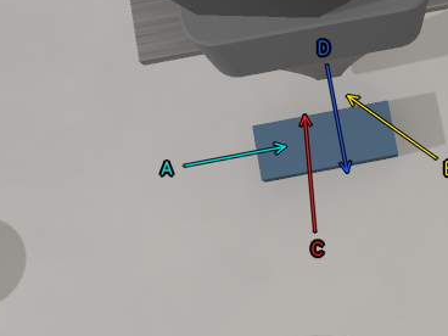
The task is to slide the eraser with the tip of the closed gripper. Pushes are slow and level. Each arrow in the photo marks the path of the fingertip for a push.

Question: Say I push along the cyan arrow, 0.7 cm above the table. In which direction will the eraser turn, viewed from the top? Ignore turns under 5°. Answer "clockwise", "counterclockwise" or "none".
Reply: none

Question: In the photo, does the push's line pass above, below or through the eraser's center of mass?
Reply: Through it

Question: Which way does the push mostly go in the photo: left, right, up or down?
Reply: right
